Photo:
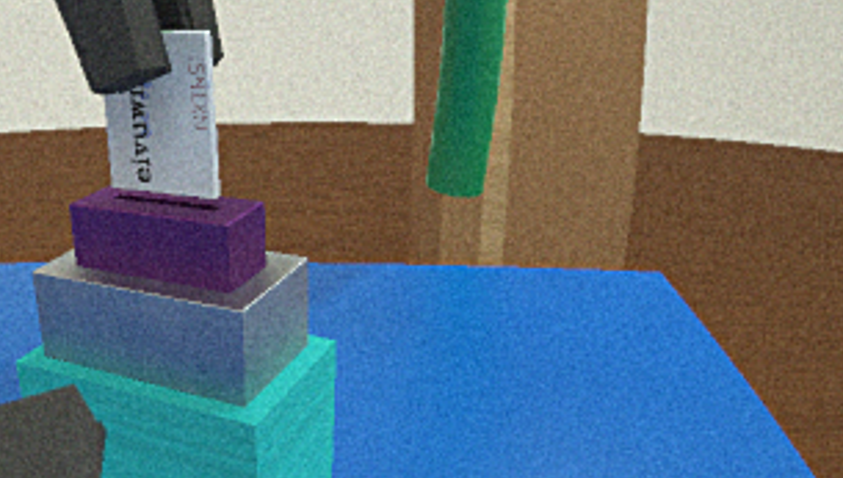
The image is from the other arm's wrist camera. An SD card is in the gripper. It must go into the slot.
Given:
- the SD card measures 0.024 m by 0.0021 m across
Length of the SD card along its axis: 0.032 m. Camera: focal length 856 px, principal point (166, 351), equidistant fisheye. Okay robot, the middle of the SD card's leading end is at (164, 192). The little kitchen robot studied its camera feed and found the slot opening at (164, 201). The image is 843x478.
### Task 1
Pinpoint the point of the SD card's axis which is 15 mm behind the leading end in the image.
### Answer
(158, 118)
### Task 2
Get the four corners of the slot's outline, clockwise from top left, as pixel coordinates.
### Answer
(111, 197), (118, 194), (221, 206), (214, 210)
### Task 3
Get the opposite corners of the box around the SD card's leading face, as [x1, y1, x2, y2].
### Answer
[112, 185, 219, 199]
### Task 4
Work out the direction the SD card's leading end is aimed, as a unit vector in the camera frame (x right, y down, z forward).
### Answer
[0.07, 0.89, 0.46]
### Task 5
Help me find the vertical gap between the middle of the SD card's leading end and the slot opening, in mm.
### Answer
2.1
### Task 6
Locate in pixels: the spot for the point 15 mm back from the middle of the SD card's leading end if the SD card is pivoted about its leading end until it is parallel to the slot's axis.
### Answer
(158, 118)
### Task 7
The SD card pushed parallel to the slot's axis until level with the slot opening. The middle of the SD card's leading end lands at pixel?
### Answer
(165, 201)
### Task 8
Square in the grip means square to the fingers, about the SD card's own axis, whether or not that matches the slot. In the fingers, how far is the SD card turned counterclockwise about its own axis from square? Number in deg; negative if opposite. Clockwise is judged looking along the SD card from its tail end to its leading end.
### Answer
15.2
